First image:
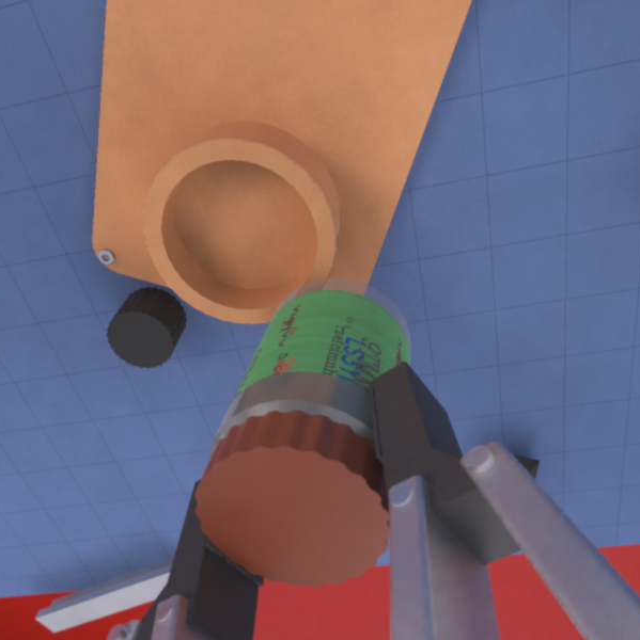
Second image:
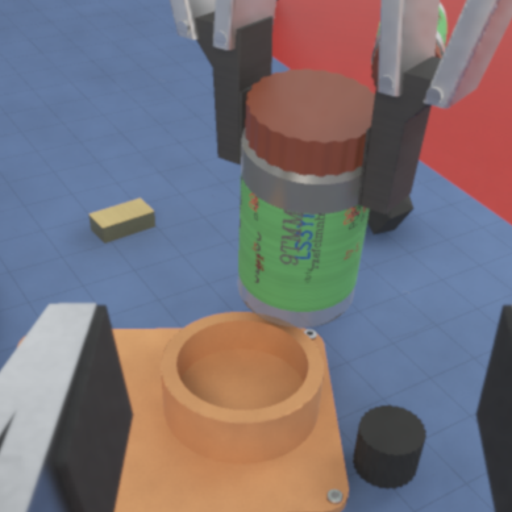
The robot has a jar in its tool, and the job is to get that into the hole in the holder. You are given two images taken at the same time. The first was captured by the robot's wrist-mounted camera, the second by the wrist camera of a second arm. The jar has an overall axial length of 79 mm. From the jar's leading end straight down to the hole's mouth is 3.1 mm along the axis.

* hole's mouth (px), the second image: (242, 362)
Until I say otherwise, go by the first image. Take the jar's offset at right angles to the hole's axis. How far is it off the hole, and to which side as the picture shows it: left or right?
37.6 mm to the right
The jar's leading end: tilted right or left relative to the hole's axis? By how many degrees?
5.3° right
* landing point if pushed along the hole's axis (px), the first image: (340, 335)
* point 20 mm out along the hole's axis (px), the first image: (226, 269)
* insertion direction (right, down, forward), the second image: [-0.07, 0.71, 0.70]
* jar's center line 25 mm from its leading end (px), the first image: (328, 383)
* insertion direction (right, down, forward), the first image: [0.06, -0.58, 0.81]
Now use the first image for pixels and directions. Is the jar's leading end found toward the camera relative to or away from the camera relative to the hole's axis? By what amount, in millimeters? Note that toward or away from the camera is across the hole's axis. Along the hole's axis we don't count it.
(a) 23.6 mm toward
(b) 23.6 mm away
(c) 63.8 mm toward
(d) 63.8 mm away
b
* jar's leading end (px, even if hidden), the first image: (340, 340)
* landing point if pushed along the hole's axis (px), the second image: (295, 295)
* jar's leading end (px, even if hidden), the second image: (295, 289)
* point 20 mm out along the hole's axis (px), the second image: (244, 319)
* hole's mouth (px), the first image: (239, 240)
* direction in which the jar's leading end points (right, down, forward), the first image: [0.15, -0.56, 0.82]
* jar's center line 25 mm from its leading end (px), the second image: (301, 239)
